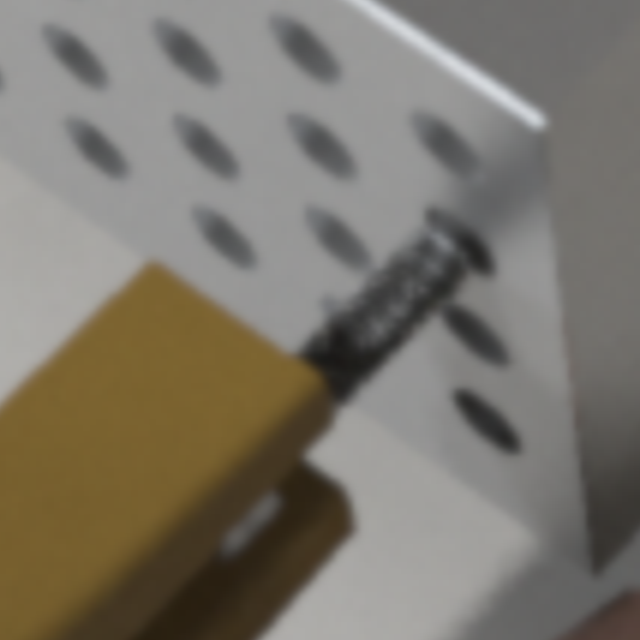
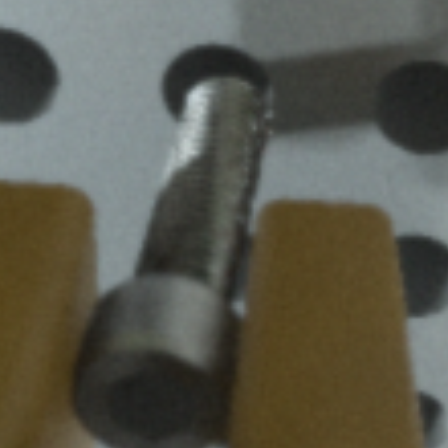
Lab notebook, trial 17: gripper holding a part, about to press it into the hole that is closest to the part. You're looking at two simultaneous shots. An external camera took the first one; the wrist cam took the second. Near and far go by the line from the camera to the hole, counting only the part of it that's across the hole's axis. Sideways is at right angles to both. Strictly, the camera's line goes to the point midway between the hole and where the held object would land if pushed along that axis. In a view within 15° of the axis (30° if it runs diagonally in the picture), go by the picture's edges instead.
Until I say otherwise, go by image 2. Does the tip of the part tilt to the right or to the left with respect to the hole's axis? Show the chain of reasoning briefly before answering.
Tip at [229, 113]
30 mm back along its center line: [153, 400]
If it were straight, that would be at [177, 401]
The difference has a component of 24.1 px to the left
At about 18.62 px/mm, that's 24.1 / 18.62 = 1.3 mm
Its back end leans asin(1.3 / 30) = 2° that way, so its tip points to the right
Answer: right
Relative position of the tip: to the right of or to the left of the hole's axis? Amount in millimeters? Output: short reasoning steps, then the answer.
Tip at [229, 113], hole at [217, 92]
Gap along the axis ≈ 1.3 mm
Pushed straight in, it lands at [230, 103]
Its miss has a component of 15.2 px to the right
Scale that way ≈ 15.16 px/mm
Offset = 15.2 / 15.16 = 1.0 mm
Answer: right, 1.0 mm
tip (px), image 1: [443, 254]
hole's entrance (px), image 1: [461, 242]
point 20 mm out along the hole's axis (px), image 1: [291, 421]
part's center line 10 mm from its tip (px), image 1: [358, 340]
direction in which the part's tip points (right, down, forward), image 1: [0.62, -0.67, 0.41]
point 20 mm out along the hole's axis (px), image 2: [183, 268]
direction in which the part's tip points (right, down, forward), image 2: [0.02, -0.62, 0.78]
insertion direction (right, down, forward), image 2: [-0.03, -0.63, 0.78]
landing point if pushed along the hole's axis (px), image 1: [454, 243]
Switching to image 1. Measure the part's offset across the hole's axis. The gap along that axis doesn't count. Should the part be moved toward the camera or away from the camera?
toward the camera
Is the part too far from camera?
Yes
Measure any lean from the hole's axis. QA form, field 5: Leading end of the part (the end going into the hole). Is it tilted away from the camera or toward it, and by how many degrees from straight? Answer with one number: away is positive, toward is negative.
2°
